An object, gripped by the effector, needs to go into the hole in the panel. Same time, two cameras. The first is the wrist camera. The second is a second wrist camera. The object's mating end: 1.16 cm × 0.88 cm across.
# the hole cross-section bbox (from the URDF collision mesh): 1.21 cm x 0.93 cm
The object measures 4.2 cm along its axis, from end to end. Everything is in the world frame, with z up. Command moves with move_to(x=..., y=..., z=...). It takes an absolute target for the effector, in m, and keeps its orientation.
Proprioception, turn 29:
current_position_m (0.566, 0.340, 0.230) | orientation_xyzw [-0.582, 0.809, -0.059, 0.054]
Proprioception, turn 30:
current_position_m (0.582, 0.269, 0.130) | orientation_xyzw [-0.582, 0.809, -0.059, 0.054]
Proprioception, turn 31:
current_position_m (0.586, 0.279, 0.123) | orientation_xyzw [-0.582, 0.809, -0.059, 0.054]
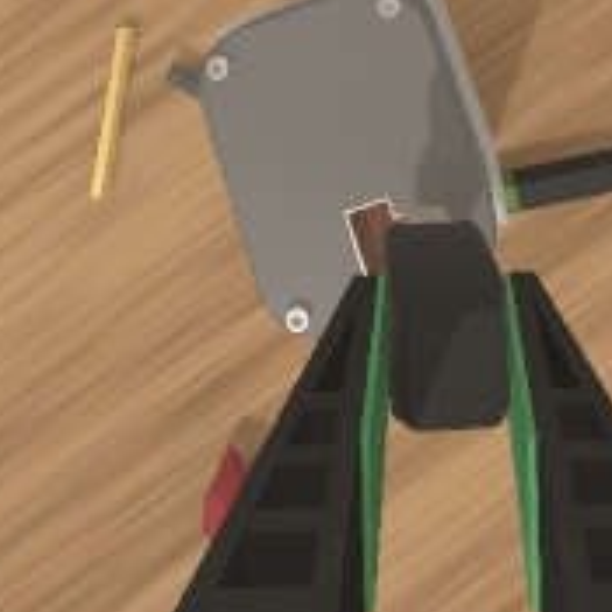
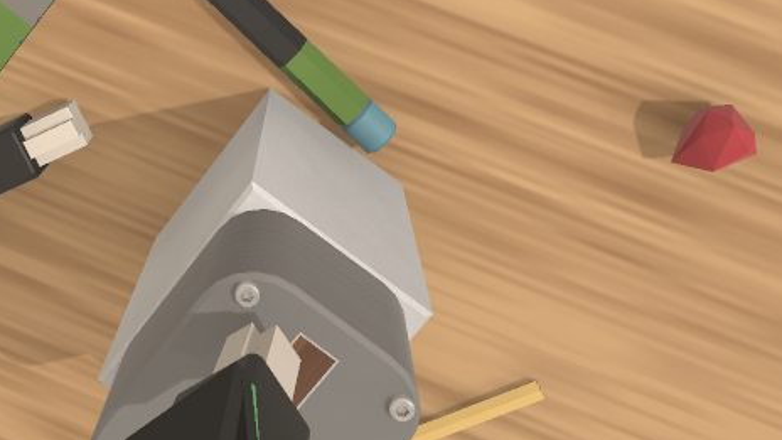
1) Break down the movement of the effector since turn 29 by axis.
(0.020, -0.061, -0.107)
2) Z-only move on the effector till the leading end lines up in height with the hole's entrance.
move_to(x=0.586, y=0.279, z=0.118)
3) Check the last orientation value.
[-0.582, 0.809, -0.059, 0.054]
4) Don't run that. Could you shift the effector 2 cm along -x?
move_to(x=0.566, y=0.279, z=0.123)
